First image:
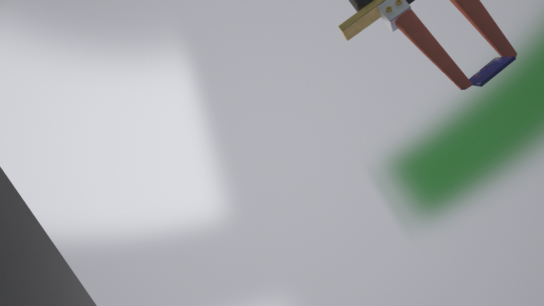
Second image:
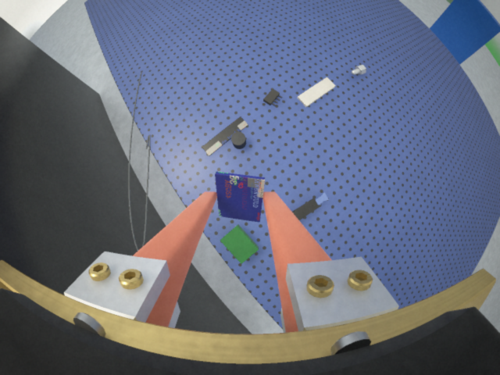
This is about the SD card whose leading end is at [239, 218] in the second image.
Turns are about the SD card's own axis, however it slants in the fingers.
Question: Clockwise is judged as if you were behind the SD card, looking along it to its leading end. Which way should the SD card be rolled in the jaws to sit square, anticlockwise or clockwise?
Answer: anticlockwise
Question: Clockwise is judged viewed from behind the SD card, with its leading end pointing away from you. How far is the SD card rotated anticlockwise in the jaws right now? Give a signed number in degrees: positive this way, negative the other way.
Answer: -9
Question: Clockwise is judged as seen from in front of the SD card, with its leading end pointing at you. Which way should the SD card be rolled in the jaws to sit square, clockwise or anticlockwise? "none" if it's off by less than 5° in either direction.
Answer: clockwise
